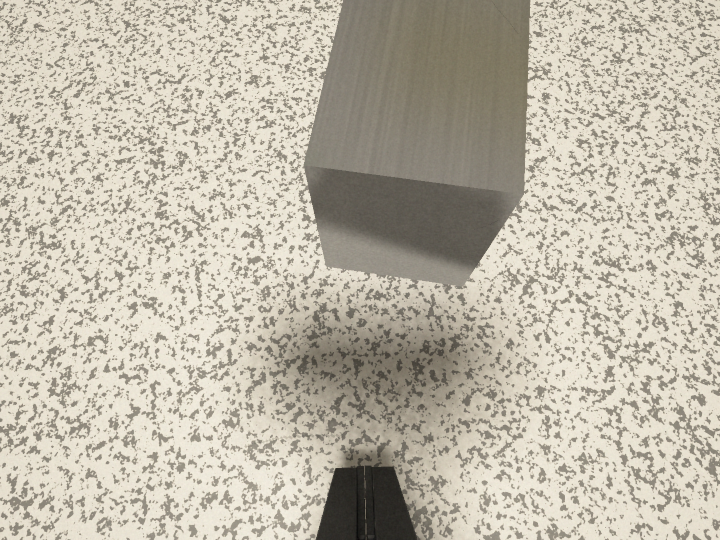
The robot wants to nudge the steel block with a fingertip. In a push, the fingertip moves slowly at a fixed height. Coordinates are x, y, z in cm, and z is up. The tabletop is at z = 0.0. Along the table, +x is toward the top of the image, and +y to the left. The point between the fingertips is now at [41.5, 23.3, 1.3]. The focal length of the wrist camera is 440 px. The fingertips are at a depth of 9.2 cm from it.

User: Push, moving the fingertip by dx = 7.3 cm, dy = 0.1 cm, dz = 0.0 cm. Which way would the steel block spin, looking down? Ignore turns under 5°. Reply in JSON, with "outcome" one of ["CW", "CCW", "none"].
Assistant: {"outcome": "CW"}

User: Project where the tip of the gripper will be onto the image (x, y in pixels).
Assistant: [361, 176]

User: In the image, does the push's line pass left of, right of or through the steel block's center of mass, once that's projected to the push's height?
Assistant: Left of it
